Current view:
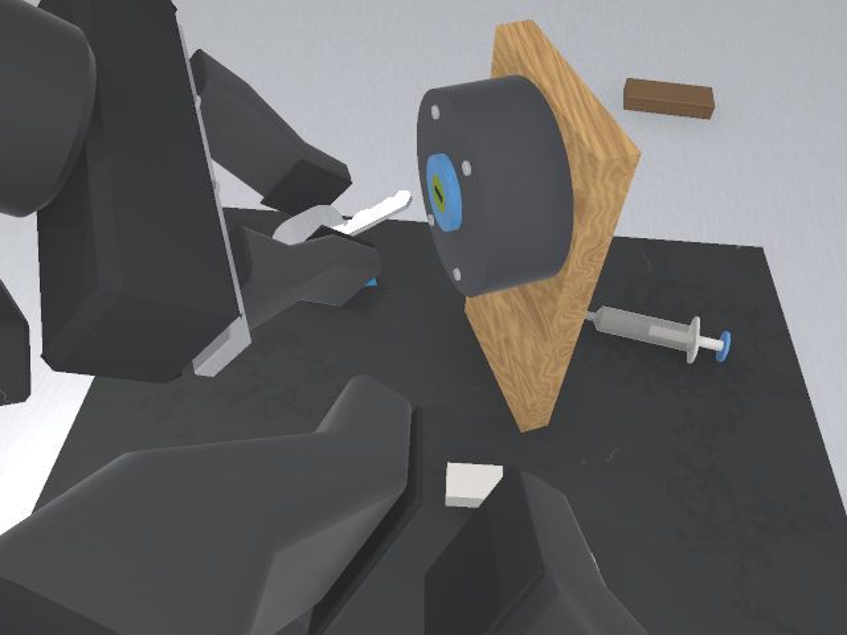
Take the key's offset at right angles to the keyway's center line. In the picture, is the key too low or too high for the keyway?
It's too high in the picture.
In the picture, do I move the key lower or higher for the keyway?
Move it lower in the picture.
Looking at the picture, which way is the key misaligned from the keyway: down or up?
Up
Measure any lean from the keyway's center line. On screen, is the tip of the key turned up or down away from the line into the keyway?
up
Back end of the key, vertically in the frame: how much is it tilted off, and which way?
15°, down
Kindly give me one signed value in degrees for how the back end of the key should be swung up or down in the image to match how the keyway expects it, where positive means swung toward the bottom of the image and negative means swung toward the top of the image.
-15°
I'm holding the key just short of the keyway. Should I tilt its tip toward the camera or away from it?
Away from the camera.
